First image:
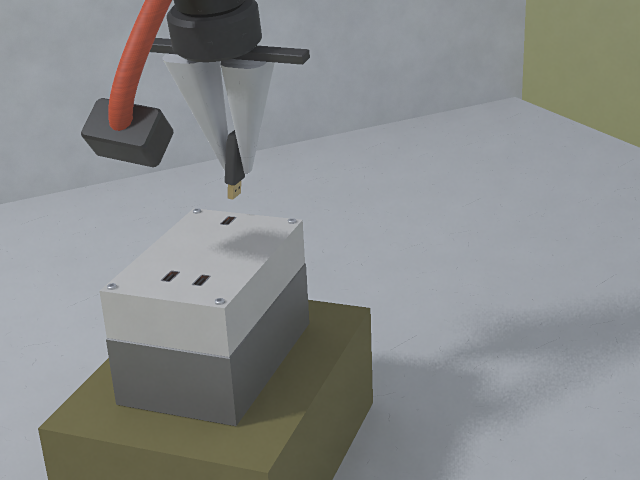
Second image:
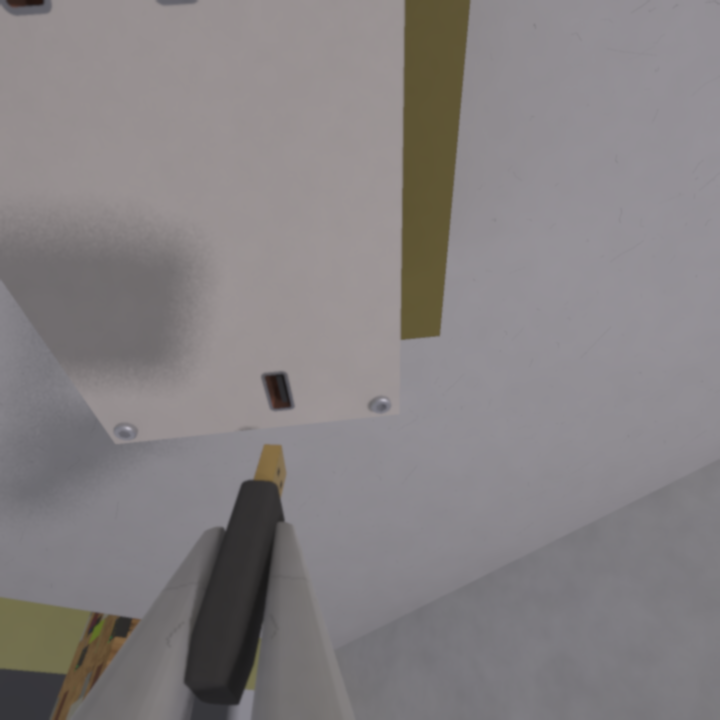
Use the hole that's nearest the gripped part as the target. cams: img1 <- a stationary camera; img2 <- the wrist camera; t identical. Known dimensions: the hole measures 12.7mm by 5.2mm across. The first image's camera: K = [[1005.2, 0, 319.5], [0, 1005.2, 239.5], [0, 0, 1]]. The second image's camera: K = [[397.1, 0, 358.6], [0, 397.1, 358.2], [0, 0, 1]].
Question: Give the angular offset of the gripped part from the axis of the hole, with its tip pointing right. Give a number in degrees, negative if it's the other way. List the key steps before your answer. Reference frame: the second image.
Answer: Tip at (275, 459)
30 mm back along its center line: (242, 583)
If it were straight, that would be at (264, 583)
The difference has a component of 22.4 px left
At about 5.21 px/mm, that's 22.4 / 5.21 = 4.3 mm
Its rear end leans asin(4.3 / 30) = 8° that way, so its tip points right
=> 8

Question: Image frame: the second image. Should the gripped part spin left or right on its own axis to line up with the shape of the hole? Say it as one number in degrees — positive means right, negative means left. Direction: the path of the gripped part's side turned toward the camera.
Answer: -4

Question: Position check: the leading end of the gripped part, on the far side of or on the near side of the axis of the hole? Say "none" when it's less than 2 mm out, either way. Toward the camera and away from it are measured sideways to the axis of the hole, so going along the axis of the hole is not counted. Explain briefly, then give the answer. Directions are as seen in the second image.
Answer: The second image: tip at (275, 459), hole at (278, 391)
The first image: tip at (234, 195), hole at (228, 220)
Let g be the gap along the axis, d the offset away from the second image's camera, and s the offset to the right in the second image
s ≈ 0.9 mm
In the second image it looks 17.1 mm out along the axis: 0.69 g + 0.72 d = 17.1
In the first image it looks 16.5 mm out along the axis: 0.92 g + 0.31 d + 0.26 s = 16.5
Solving: g = 14.3 mm, d = 10.1 mm
=> far side

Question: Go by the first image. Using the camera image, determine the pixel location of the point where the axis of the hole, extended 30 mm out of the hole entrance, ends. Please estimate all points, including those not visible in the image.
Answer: (224, 179)

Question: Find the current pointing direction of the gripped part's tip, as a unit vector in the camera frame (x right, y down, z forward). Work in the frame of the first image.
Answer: [-0.08, 0.87, 0.48]

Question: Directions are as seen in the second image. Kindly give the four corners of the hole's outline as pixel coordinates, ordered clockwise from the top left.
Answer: (263, 375), (284, 373), (292, 407), (273, 409)

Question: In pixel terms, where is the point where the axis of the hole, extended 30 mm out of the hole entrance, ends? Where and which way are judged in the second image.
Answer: (268, 490)

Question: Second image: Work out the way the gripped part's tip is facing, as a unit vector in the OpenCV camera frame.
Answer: [0.05, -0.62, 0.78]

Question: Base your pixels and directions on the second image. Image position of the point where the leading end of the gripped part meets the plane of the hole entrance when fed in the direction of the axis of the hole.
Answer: (279, 416)

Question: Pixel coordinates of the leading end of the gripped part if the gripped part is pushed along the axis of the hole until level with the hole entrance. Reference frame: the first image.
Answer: (235, 215)

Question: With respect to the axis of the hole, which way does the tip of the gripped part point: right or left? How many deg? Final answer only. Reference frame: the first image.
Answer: left, 7°

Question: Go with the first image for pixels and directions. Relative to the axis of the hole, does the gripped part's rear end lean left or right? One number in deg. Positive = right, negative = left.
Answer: 7
